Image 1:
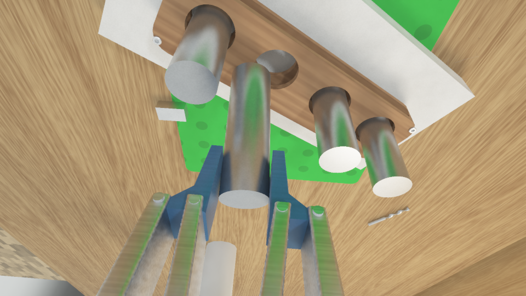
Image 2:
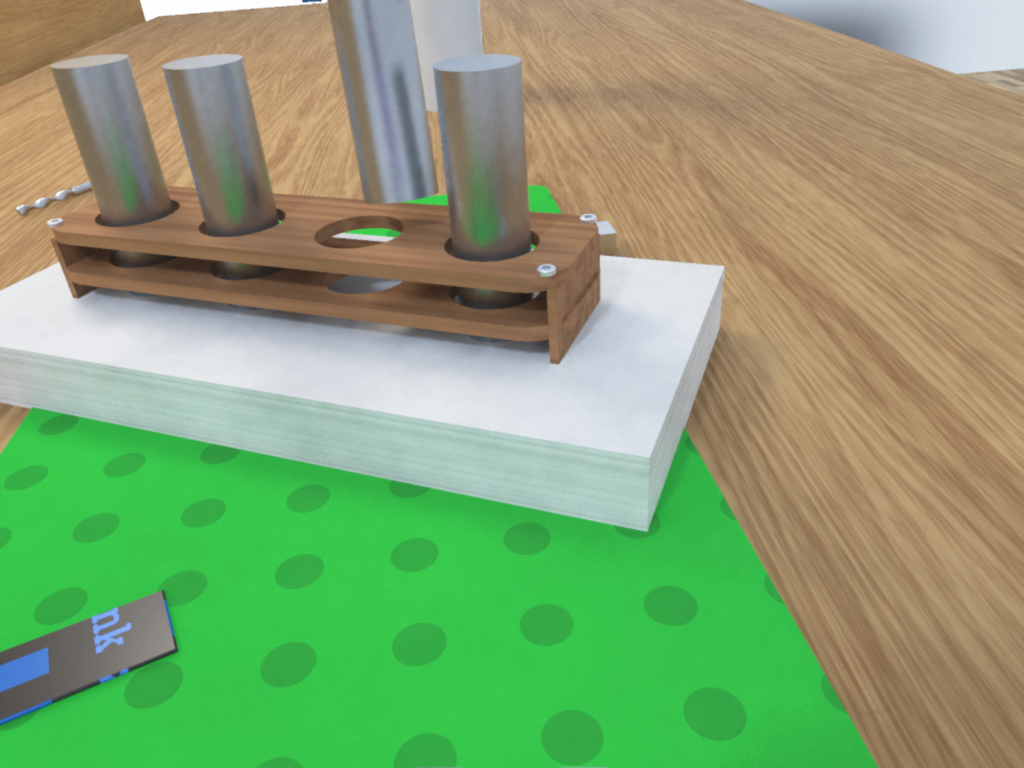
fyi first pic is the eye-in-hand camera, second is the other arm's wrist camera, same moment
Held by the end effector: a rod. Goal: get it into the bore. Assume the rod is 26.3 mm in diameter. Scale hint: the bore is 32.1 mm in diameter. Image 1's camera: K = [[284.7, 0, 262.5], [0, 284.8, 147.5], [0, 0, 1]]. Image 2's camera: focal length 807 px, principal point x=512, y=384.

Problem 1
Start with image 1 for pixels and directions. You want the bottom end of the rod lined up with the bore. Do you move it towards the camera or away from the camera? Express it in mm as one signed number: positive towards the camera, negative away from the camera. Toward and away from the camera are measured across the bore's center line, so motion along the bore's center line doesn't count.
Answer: -0.5
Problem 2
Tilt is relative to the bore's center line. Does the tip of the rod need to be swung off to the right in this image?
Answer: Yes.
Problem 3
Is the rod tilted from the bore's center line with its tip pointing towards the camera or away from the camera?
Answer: towards
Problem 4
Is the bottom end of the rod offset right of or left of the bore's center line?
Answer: left
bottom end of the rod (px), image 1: x=251, y=77
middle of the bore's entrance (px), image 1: x=275, y=70
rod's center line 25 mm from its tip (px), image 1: x=249, y=106
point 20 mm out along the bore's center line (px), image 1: x=275, y=87
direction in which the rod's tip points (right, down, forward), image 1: [0.02, -0.85, 0.52]
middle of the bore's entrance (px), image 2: x=359, y=231
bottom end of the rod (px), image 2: x=401, y=196
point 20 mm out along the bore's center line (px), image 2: x=350, y=175
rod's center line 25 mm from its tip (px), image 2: x=389, y=122
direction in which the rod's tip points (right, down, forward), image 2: [0.12, 0.92, 0.37]
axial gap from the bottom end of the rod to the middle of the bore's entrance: 11.0 mm
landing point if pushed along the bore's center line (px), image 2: x=406, y=226
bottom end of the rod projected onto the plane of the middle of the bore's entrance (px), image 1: x=252, y=68
